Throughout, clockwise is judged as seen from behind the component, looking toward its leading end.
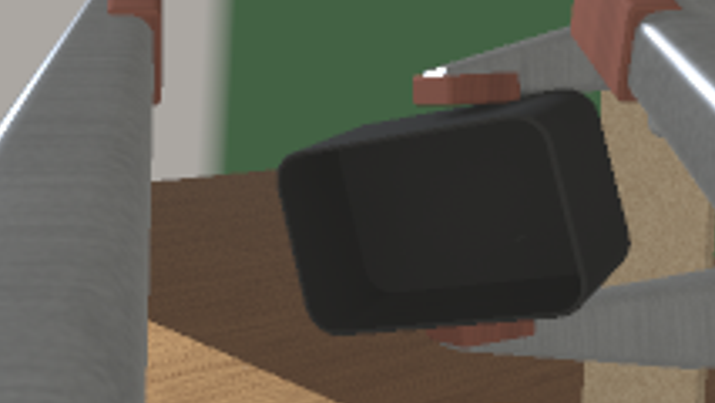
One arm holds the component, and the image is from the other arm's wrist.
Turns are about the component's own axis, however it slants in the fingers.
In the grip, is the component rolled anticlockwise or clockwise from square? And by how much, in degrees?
9° clockwise
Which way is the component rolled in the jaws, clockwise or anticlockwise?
clockwise
